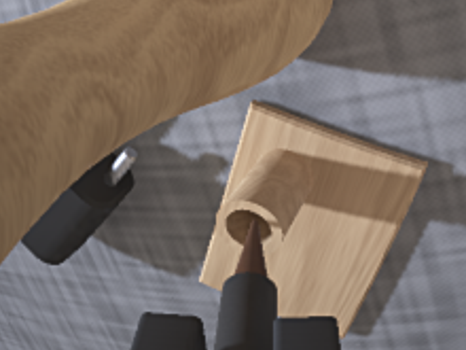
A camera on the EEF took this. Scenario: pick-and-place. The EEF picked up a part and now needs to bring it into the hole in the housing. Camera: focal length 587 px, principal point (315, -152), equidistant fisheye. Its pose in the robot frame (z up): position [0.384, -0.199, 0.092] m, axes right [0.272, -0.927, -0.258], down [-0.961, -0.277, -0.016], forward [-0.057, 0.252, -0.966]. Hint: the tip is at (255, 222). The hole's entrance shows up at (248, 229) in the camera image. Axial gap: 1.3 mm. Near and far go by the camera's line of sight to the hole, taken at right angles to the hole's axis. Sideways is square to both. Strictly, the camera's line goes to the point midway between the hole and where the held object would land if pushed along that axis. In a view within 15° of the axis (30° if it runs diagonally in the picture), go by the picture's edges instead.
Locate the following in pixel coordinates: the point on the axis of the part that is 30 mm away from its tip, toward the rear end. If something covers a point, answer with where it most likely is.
(248, 309)

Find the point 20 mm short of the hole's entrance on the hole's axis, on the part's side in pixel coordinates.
(213, 279)

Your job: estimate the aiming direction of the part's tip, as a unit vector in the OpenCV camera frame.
[-0.05, 0.03, 1.00]

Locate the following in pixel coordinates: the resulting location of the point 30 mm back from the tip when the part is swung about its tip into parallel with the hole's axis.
(198, 303)

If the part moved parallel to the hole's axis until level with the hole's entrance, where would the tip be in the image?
(257, 219)

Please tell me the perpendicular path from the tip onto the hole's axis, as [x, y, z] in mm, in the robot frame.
[-3.9, 1.2, 0.0]

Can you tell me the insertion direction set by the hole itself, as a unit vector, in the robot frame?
[0.00, 0.00, -1.00]

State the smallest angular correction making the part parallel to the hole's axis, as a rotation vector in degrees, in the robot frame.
[-17, -6, 0]

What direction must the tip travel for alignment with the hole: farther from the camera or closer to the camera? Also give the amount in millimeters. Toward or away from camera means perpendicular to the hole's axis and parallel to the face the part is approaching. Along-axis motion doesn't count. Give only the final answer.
Farther, 4.0 mm

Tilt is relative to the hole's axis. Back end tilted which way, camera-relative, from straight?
Toward the camera.

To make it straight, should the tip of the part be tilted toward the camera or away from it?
The tip should be tilted 9.3° toward the camera.
